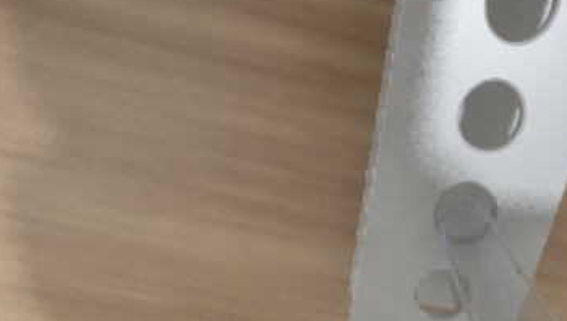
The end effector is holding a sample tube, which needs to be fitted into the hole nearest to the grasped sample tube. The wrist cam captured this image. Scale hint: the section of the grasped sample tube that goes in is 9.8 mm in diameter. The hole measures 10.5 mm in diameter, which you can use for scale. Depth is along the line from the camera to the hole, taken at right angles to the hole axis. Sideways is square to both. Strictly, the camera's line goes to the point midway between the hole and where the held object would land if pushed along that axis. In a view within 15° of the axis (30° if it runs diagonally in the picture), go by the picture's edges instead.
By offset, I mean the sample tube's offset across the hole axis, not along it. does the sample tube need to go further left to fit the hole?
no
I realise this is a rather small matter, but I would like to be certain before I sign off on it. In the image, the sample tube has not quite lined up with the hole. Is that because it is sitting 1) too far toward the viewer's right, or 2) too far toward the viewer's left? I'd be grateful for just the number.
2
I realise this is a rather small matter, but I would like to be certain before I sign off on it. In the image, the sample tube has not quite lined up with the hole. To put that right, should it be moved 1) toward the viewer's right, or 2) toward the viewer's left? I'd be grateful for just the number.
1
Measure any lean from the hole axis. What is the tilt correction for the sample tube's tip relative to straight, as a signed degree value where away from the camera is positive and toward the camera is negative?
+3.5°
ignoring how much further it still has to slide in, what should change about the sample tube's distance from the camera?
make it closer
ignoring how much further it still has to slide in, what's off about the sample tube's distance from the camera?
it's too far
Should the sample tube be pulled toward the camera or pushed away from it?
pulled
